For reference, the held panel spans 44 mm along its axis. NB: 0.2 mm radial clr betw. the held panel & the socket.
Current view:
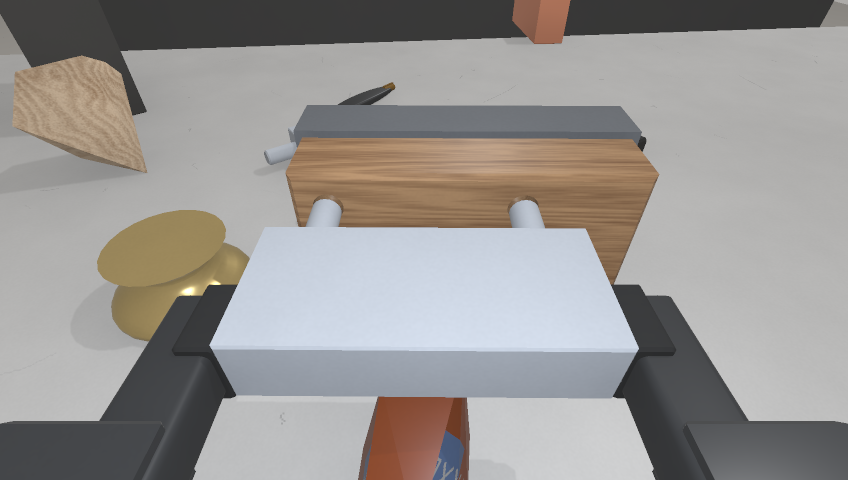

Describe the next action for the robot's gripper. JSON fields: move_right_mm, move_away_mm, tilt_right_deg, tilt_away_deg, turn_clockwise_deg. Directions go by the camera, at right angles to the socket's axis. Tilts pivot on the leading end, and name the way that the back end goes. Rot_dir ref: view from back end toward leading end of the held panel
{"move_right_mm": 0.0, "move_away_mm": 0.0, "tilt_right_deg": 0, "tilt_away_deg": 0, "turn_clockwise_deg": 0}
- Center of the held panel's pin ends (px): (425, 210)
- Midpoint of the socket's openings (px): (425, 207)
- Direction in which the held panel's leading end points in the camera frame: [0.01, -0.65, 0.76]
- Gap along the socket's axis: 1 mm
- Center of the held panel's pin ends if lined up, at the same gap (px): (425, 210)
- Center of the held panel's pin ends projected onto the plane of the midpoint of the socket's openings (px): (425, 207)
